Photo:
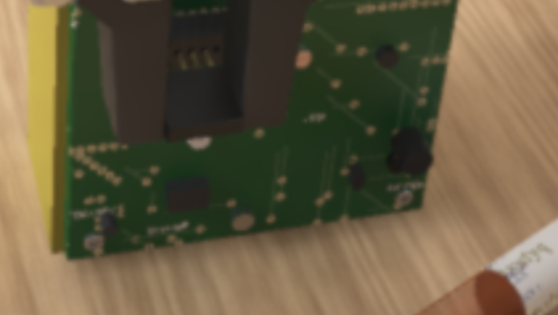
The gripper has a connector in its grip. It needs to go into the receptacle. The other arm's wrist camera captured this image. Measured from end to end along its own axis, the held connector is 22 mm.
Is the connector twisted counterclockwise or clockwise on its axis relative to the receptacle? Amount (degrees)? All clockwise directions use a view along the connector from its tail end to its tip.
0 degrees

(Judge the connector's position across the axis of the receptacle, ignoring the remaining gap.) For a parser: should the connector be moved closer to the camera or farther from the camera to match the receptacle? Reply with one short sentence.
It should be moved farther from the camera.

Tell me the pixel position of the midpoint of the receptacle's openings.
(191, 52)

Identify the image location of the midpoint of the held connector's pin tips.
(179, 55)

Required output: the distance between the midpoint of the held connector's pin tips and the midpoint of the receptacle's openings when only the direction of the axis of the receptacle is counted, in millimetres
2 mm

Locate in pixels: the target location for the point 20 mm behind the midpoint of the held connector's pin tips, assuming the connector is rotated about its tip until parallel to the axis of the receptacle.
(203, 125)

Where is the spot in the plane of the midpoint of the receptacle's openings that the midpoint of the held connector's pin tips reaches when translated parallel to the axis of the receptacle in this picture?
(176, 49)
